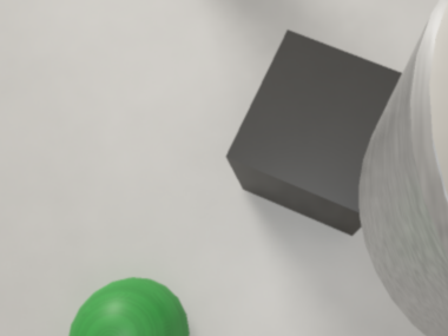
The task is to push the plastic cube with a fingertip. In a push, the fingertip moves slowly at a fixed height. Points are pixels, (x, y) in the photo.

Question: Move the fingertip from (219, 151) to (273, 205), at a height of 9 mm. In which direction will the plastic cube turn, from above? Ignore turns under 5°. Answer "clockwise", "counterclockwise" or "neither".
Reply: counterclockwise
